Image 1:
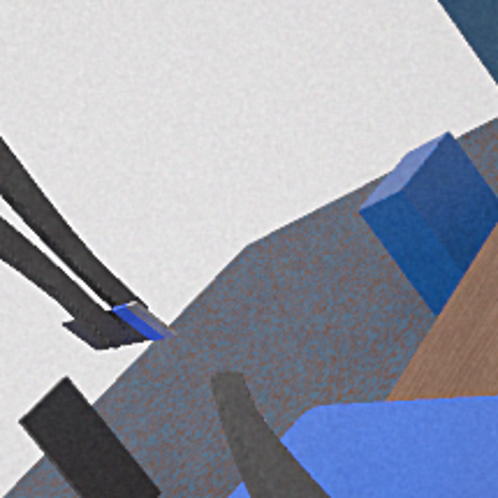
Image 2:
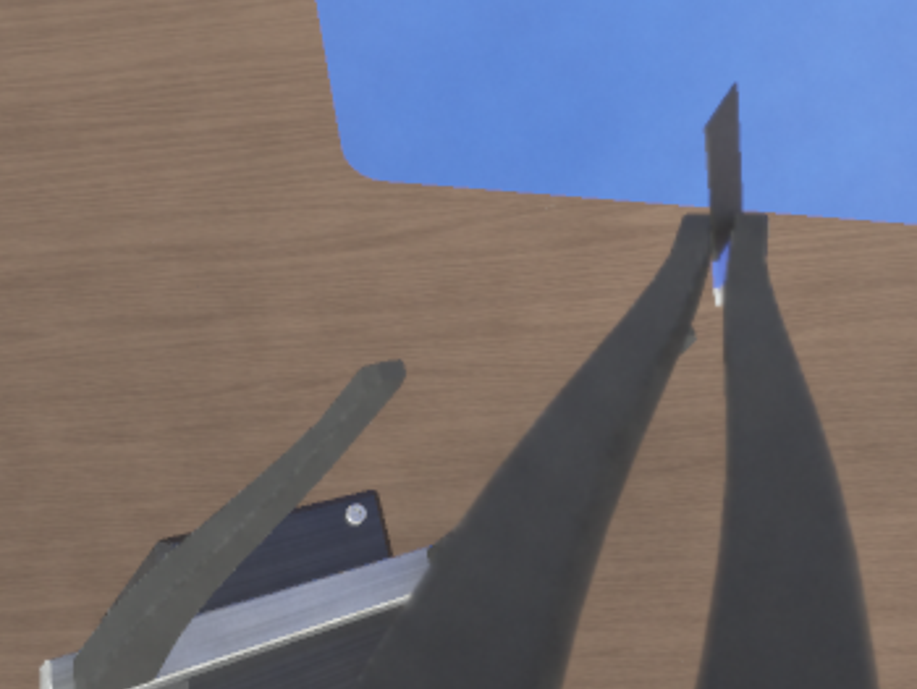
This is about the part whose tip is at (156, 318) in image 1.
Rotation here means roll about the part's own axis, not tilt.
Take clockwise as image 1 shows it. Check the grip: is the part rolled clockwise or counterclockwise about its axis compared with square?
counterclockwise
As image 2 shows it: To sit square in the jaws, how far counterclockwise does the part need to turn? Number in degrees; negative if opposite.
+18
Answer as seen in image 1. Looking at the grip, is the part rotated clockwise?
no
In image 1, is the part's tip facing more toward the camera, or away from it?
toward
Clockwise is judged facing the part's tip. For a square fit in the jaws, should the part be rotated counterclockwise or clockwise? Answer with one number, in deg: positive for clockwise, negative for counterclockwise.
+18
